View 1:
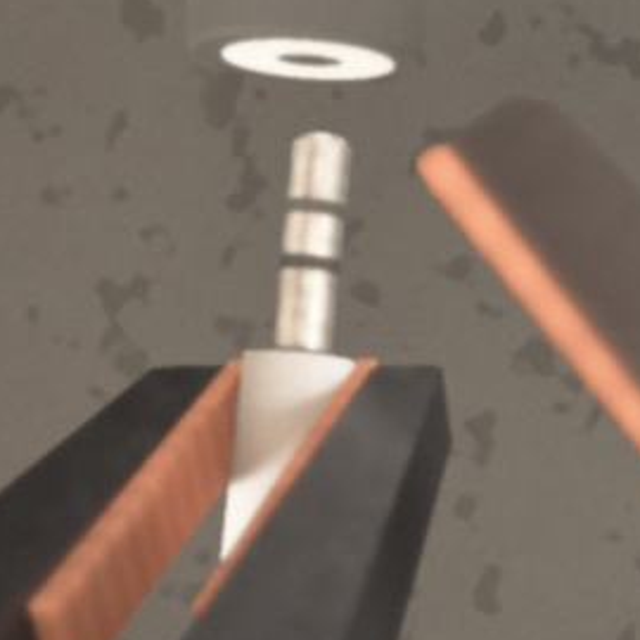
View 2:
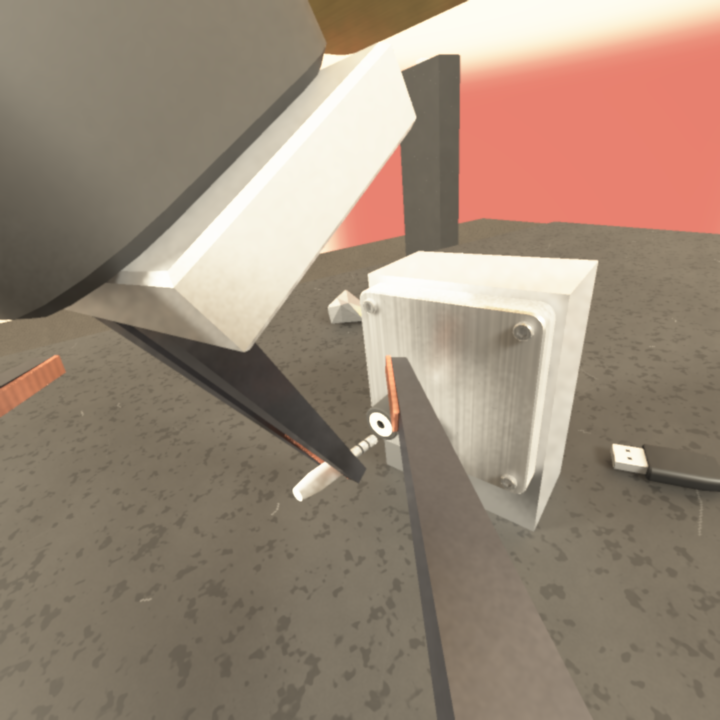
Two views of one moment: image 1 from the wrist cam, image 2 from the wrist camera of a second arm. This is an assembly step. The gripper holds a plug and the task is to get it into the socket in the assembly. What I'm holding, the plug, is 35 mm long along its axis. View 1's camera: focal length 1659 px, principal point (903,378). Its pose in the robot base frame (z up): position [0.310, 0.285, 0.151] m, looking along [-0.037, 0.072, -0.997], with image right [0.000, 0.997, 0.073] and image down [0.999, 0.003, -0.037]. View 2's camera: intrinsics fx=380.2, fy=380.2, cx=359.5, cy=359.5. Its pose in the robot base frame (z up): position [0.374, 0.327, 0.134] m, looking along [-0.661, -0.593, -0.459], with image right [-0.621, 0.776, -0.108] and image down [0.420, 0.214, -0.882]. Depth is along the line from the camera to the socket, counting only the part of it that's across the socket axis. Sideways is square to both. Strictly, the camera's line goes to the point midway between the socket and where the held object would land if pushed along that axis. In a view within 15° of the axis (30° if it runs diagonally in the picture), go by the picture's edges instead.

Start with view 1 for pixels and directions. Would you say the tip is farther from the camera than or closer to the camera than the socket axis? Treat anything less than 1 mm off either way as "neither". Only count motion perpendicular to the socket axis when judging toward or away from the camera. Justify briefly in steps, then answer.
View 1: tip at (323,137), socket at (309,59)
View 2: tip at (374,438), socket at (380,424)
Let g be the gap along the axis, d the offset away from view 1's camera, and s the offset to the right in view 1
s ≈ 0.9 mm
In view 1 it looks 4.8 mm out along the axis: 0.98 g + 0.21 d = 4.8
In view 2 it looks 2.3 mm across the axis (down is positive): 0.41 d + 0.91 s = 2.3
Solving: g = 4.1 mm, d = 3.6 mm
So: farther
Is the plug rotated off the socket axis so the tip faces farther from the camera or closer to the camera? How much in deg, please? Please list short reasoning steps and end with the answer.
Tip at (323,137)
10 mm back along its center line: (307,294)
If it were straight, that would be at (321,296)
The difference has a component of 0.6 px closer to the camera
At about 1.31 px/mm, that's 0.6 / 1.31 = 0.5 mm
Its tail end leans asin(0.5 / 10) = 3° that way, so its tip points farther from the camera
So: 3° farther
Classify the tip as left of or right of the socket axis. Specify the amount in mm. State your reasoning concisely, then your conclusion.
Tip at (323,137), socket at (309,59)
Gap along the axis ≈ 4.1 mm
Pushed straight in, it lands at (324,72)
Its miss has a component of 15.2 px right
Scale that way ≈ 17.15 px/mm
Offset = 15.2 / 17.15 = 0.9 mm
So: 0.9 mm right
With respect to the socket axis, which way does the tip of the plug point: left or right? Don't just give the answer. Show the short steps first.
Tip at (323,137)
10 mm back along its center line: (307,294)
If it were straight, that would be at (321,296)
The difference has a component of 14.6 px left
At about 16.97 px/mm, that's 14.6 / 16.97 = 0.9 mm
Its tail end leans asin(0.9 / 10) = 5° that way, so its tip points right
So: right
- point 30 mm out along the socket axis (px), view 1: (302,554)
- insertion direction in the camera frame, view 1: [0.00, -1.00, 0.04]
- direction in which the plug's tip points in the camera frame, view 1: [0.07, -0.99, 0.11]
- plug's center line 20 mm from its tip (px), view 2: (334,467)
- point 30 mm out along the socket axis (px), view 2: (324,475)
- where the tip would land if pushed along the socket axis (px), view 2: (381,432)
